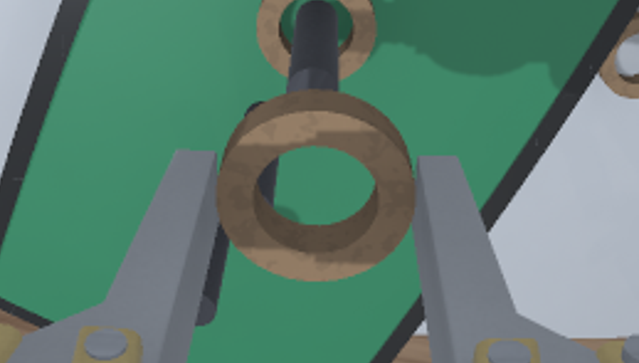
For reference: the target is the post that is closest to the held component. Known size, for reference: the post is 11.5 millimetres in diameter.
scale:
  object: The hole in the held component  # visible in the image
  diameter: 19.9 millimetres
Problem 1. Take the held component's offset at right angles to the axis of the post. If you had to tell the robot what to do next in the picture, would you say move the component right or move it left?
I'd say move it left.
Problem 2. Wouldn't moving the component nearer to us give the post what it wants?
No
